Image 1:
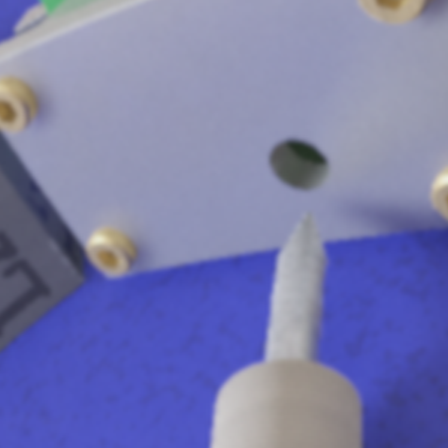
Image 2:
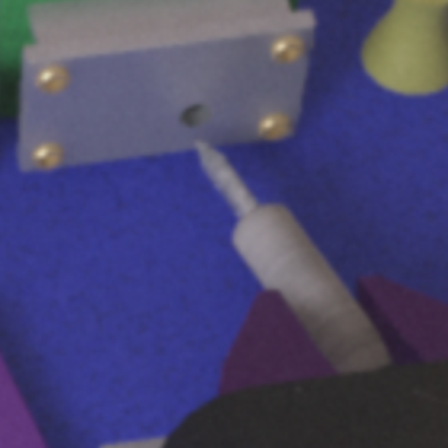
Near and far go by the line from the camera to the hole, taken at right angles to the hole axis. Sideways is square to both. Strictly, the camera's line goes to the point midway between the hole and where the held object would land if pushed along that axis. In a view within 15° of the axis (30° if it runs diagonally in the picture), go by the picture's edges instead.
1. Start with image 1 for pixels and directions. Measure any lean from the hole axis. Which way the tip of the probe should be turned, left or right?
It should be turned to the right.
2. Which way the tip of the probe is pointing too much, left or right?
It points too much to the left.
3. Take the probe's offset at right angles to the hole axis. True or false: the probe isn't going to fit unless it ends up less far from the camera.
True
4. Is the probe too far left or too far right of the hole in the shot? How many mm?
Right, 3.6 mm
